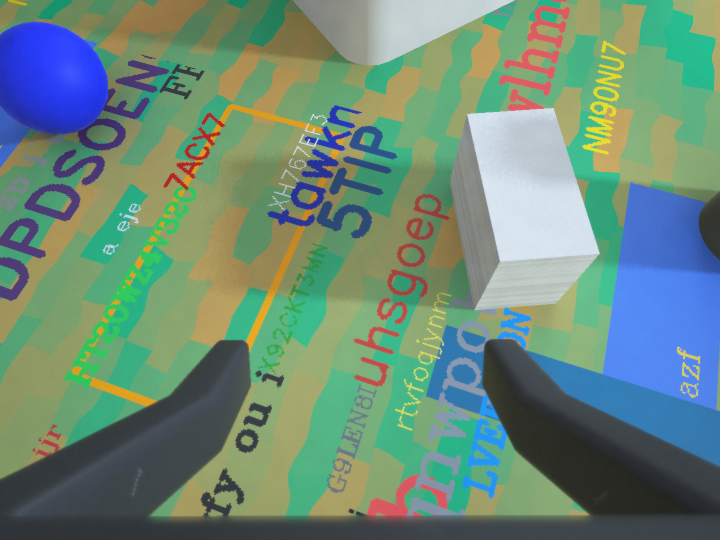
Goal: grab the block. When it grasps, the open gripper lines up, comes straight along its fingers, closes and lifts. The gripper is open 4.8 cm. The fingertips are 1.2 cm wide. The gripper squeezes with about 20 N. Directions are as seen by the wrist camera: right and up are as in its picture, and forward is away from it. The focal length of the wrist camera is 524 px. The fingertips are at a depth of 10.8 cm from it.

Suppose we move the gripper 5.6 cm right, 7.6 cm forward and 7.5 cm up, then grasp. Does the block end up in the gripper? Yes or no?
No

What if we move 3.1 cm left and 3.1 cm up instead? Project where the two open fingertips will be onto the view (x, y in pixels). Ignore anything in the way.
(98, 217) and (331, 216)

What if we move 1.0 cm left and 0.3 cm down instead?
(203, 380) and (436, 379)

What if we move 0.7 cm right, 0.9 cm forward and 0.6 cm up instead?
(291, 332) and (506, 331)

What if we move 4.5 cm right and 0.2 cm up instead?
(469, 357) and (703, 356)

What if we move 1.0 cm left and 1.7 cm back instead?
(172, 383) and (448, 383)

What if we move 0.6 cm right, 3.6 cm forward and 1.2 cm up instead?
(299, 297) and (474, 296)
